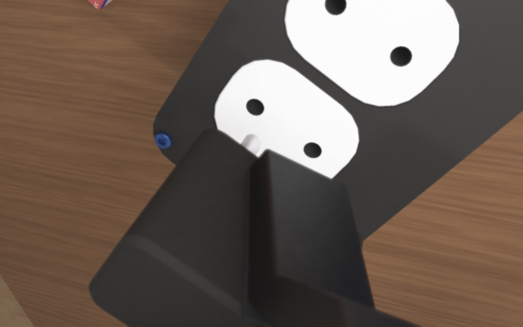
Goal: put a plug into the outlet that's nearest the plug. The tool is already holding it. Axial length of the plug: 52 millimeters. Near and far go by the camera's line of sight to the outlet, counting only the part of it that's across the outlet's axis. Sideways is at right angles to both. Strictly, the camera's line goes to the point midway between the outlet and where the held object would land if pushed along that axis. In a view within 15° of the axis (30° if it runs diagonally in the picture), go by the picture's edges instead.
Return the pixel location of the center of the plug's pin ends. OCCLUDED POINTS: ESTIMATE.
(285, 163)

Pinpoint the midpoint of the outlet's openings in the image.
(284, 128)

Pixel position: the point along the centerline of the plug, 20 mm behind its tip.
(261, 215)

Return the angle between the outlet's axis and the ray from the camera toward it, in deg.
32

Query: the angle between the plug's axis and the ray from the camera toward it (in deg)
37

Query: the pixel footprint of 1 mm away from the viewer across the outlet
3.2

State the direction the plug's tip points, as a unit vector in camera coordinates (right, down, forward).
[0.29, -0.55, 0.79]

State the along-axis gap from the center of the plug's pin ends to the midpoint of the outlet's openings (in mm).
14.2

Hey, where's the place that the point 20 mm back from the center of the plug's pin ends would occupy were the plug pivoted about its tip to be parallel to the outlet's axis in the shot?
(262, 214)

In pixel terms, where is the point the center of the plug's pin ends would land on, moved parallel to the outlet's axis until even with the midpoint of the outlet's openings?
(297, 135)

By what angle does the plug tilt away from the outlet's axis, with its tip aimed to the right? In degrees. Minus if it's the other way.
0

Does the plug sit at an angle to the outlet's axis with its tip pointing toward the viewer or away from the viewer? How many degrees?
2° toward

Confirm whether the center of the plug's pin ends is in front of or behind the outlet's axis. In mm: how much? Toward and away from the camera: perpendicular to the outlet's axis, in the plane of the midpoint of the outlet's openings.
0.0 mm

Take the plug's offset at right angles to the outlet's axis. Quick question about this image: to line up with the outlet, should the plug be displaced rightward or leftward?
It should be displaced leftward.

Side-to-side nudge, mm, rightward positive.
-4.0 mm
